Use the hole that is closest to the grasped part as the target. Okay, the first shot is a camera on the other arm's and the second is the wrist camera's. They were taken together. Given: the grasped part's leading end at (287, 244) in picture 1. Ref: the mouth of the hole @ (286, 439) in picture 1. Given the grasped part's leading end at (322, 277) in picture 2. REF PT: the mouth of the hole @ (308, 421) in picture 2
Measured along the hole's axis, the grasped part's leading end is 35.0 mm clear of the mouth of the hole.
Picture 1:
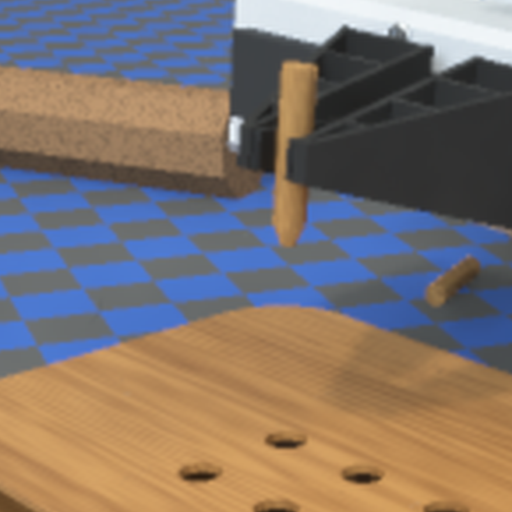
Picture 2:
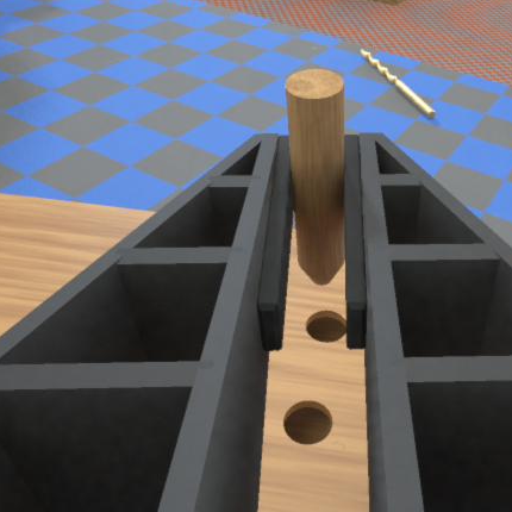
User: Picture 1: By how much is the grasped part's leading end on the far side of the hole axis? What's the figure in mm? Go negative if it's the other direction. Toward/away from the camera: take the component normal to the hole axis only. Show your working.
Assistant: Picture 1: leading end at (287, 244), hole at (286, 439)
Picture 2: leading end at (322, 277), hole at (308, 421)
Let g be the gap along the axis, d the offset away from picture 1's camera, and s the offset to the right in picture 1
s ≈ 1.5 mm
In picture 1 it looks 33.4 mm out along the axis: 0.92 g + 0.4 d = 33.4
In picture 2 it looks 17.0 mm out along the axis: 0.56 g - 0.62 d - 0.55 s = 17.0
Solving: g = 35.0 mm, d = 2.9 mm
Final answer: 2.9

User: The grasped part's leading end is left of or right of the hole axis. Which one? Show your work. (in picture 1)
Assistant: Leading end at (287, 244), hole at (286, 439)
Gap along the axis ≈ 35.0 mm
Pushed straight in, it lands at (294, 432)
Its miss has a component of 7.8 px right
Scale that way ≈ 5.3 px/mm
Offset = 7.8 / 5.3 = 1.5 mm
Final answer: right

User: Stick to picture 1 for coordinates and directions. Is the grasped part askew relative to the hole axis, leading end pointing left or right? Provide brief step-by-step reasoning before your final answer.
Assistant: Leading end at (287, 244)
20 mm back along its center line: (296, 122)
If it were straight, that would be at (283, 122)
The difference has a component of 12.3 px right
At about 6.0 px/mm, that's 12.3 / 6.0 = 2.1 mm
Its top leans asin(2.1 / 20) = 6° that way, so its leading end points left
Final answer: left

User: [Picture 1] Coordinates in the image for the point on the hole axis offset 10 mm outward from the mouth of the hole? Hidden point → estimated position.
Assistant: (284, 388)

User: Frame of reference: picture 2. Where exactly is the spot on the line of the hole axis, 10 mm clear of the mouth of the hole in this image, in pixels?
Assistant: (309, 382)

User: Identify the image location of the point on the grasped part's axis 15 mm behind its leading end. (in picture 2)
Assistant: (318, 188)

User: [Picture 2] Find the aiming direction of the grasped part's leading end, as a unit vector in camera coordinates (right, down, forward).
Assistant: [-0.01, 0.80, 0.60]

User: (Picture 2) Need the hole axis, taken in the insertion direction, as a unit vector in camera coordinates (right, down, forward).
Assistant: [-0.07, 0.85, 0.53]

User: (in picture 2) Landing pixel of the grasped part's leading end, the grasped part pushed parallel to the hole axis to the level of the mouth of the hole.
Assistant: (313, 440)

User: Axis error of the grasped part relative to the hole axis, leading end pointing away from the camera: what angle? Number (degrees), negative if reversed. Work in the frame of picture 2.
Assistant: 5

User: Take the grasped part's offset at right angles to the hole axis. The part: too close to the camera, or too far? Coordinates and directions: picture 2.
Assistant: Too close

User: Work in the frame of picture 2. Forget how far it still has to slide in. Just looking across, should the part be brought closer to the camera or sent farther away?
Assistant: farther away
